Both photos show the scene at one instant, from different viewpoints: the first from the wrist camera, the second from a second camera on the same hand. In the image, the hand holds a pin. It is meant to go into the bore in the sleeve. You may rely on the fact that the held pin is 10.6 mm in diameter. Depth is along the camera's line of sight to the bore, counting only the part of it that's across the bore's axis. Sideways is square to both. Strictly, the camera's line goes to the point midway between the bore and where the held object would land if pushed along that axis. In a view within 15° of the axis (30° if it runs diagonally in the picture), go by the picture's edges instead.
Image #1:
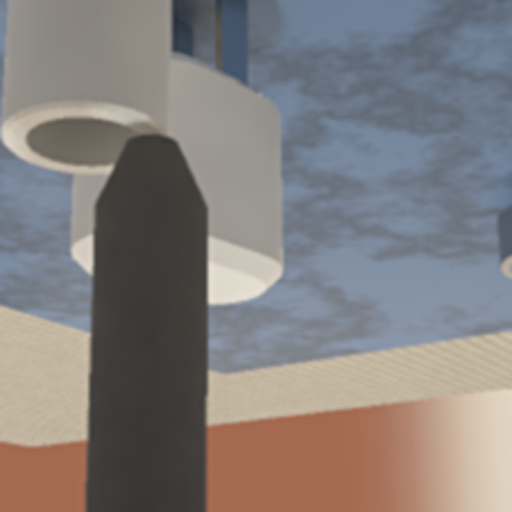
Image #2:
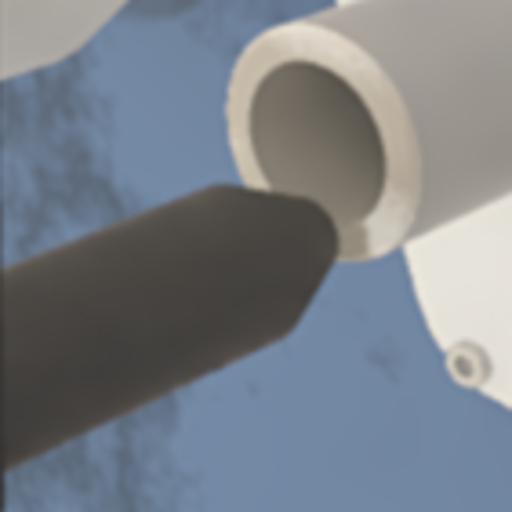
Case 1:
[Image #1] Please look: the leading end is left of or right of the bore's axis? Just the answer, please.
Right
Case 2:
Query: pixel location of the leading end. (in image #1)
[152, 145]
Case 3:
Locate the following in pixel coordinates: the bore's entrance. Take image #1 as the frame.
[85, 143]
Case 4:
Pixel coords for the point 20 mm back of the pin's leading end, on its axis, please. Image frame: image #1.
[148, 353]
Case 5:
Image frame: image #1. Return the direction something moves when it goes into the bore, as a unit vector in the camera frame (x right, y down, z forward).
[0.00, -0.96, 0.26]
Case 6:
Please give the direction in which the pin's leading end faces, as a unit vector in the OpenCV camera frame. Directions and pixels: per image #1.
[0.00, -0.96, 0.26]
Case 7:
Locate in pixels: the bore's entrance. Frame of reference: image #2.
[314, 145]
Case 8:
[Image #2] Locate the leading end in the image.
[308, 233]
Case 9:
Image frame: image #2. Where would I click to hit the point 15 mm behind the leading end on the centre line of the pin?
[141, 307]
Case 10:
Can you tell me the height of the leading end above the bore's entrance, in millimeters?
0.2
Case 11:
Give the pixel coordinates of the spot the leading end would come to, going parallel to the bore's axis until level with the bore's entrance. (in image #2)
[310, 232]
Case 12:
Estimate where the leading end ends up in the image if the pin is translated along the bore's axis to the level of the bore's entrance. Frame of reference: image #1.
[152, 143]
